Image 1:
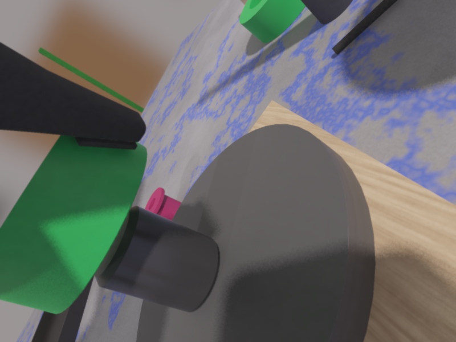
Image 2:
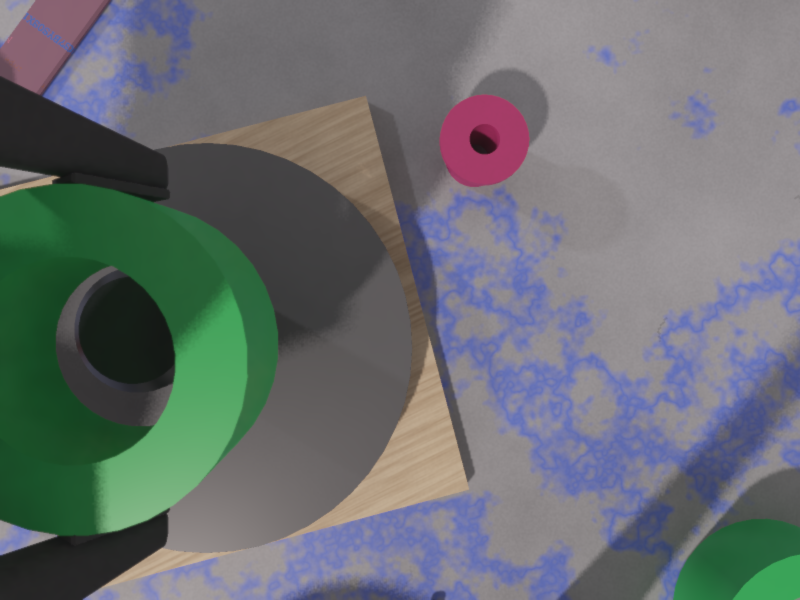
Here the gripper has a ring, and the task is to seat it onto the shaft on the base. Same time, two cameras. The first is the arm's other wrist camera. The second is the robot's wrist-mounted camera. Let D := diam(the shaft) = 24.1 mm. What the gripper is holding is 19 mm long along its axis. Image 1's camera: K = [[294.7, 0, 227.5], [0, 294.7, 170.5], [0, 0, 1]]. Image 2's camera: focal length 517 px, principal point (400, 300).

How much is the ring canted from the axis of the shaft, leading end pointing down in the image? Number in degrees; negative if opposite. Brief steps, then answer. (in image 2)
Leading end at (139, 344)
10 mm back along its center line: (107, 352)
If it were straight, that would be at (107, 349)
The difference has a component of 2.5 px down in the image
At about 6.34 px/mm, that's 2.5 / 6.34 = 0.4 mm
Its back end leans asin(0.4 / 10) = 2° that way, so its leading end points up in the image
Final answer: -2

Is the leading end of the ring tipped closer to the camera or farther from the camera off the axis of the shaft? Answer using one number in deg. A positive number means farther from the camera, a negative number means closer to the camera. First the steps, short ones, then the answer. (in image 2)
If it were straight, the ring would be seen about 26° from end-on
It's seen about 27° from end-on
Its back end leans 27 - 26 = 1° farther from the camera, so its leading end points closer to the camera
Final answer: -1

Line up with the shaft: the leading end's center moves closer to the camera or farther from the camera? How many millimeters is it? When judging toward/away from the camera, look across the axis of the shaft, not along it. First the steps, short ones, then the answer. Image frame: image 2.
Image 2: leading end at (139, 344), shaft at (132, 330)
Image 1: leading end at (101, 221), shaft at (111, 241)
Let g be the gap along the axis, d the offset away from image 2's camera, and s the offset downward in image 2
s ≈ 2.7 mm
In image 2 it looks -0.7 mm out along the axis: 0.45 g + 0.89 d - 0.02 s = -0.7
In image 1 it looks 5.1 mm out along the axis: 0.98 g - 0.15 d - 0.14 s = 5.1
Solving: g = 5.1 mm, d = -3.3 mm
Final answer: Farther, 3.3 mm
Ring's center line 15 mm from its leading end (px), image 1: (47, 198)
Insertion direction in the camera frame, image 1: [0.79, 0.45, 0.43]
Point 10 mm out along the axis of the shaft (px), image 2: (102, 333)
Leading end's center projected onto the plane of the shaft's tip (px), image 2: (152, 342)
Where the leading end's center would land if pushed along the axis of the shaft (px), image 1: (117, 227)
